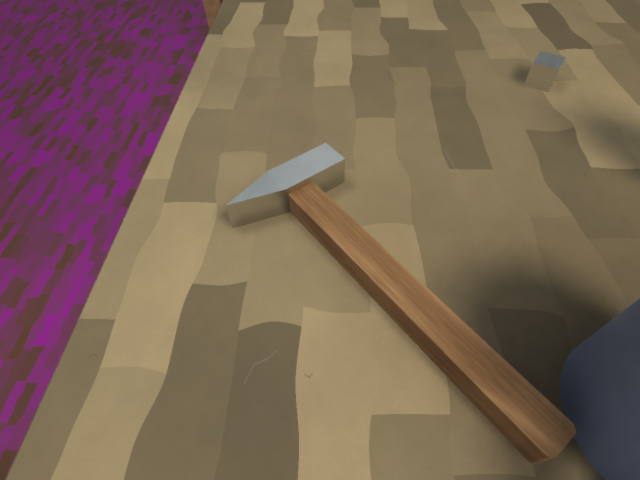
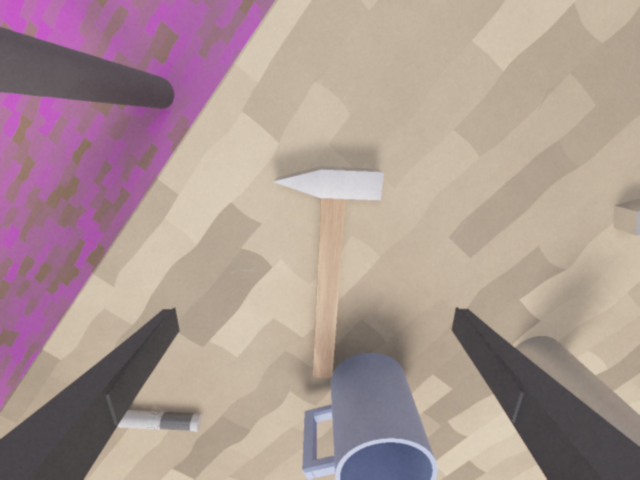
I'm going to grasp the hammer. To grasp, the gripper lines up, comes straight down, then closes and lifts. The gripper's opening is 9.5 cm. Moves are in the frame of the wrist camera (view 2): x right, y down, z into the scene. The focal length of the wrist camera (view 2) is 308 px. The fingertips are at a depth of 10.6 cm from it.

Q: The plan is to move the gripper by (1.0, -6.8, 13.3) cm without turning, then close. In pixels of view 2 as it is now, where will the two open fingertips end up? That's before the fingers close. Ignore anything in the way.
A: (270, 187) and (392, 187)

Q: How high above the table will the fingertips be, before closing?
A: 0.8 cm

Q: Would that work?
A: Yes

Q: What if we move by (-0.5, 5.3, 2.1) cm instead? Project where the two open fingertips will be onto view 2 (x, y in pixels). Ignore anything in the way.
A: (187, 436) and (418, 434)

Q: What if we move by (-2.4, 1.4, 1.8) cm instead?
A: (139, 343) and (374, 342)
